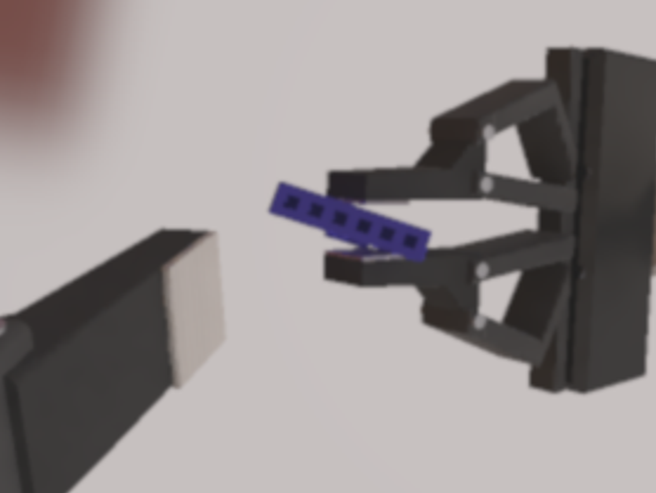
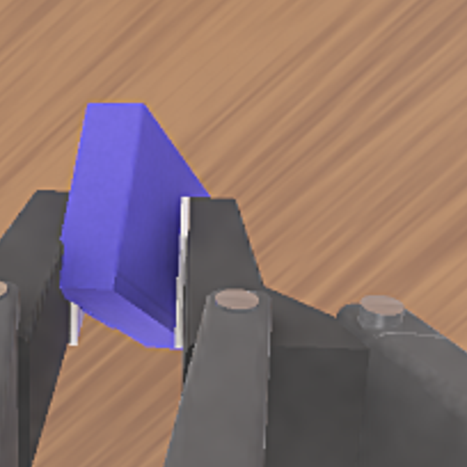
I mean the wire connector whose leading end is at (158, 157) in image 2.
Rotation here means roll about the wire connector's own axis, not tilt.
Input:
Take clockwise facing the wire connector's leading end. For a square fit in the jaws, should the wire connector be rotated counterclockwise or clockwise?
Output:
counterclockwise
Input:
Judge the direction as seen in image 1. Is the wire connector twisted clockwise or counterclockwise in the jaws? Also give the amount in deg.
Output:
clockwise, 17 degrees
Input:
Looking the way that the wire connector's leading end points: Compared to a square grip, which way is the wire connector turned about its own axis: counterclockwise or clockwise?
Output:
counterclockwise
